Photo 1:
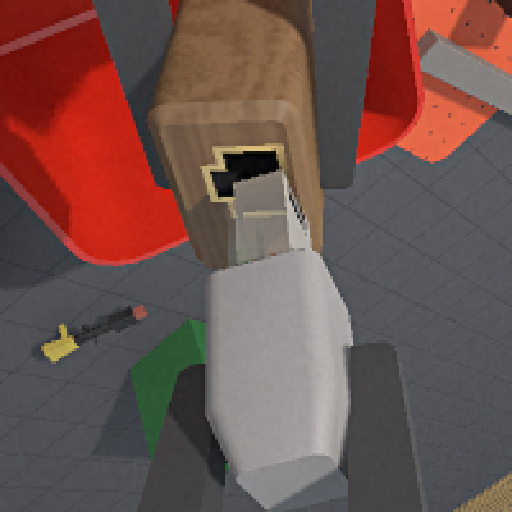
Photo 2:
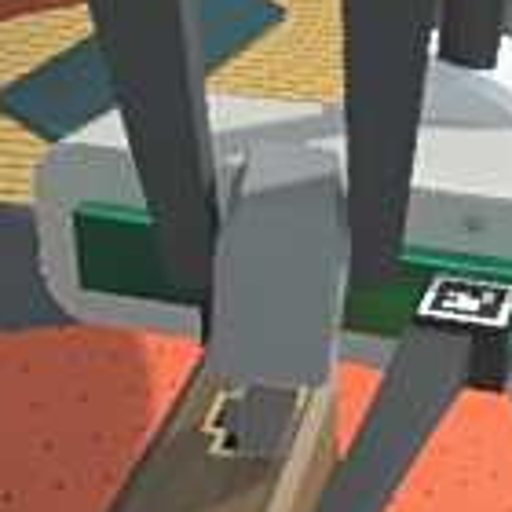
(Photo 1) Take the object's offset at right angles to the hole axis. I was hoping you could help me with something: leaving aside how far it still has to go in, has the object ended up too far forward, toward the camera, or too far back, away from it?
back
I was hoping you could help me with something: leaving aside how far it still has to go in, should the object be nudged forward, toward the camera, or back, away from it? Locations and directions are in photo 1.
forward
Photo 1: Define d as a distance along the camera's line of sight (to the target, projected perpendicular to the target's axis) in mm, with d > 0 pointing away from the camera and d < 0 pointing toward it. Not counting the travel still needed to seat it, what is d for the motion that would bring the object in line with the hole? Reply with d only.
-2
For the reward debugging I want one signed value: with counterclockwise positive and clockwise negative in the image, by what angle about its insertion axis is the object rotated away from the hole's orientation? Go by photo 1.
11°
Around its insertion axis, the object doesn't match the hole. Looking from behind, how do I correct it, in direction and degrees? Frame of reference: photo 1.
Clockwise by 11°
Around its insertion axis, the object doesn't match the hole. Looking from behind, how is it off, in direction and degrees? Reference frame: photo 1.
Counter-clockwise by 11°
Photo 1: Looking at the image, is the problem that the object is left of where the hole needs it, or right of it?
It's right of it.
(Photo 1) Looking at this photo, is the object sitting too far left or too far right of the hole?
It's sitting too far right.
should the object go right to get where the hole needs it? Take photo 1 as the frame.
no
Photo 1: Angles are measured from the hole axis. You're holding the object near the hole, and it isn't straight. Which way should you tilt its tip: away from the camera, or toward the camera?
toward
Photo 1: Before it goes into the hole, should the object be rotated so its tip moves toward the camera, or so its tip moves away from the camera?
It should be rotated so its tip moves toward the camera.
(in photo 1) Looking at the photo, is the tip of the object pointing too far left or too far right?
It's pointing too far left.
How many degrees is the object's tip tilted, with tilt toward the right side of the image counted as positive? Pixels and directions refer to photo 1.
-8°
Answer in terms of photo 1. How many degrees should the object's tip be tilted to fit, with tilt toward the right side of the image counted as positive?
8°
